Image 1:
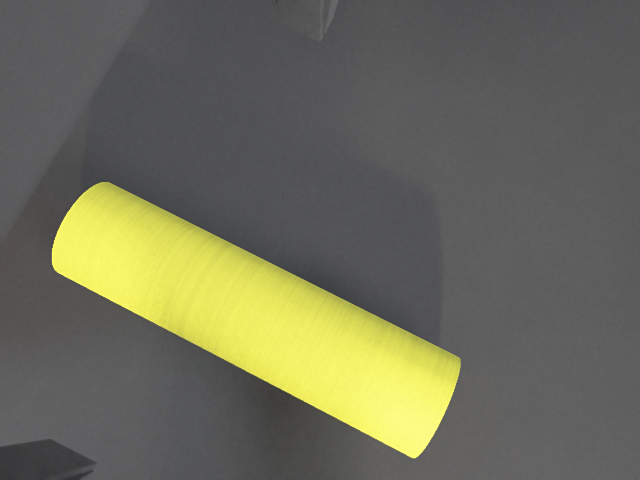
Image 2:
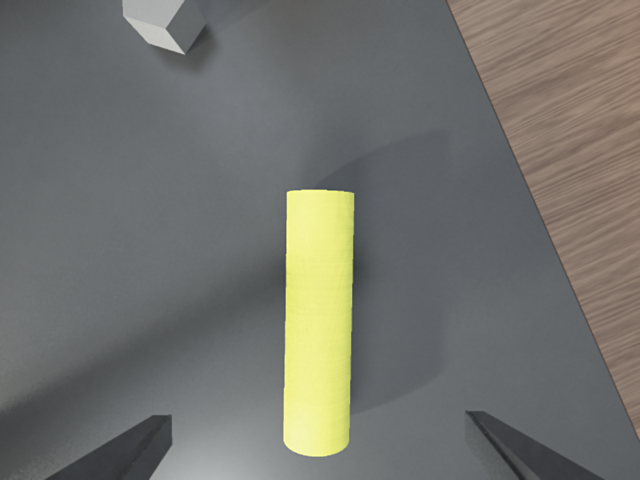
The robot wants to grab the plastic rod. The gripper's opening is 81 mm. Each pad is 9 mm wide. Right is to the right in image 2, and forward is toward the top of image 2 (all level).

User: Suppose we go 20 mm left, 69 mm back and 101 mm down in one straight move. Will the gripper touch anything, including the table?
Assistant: No
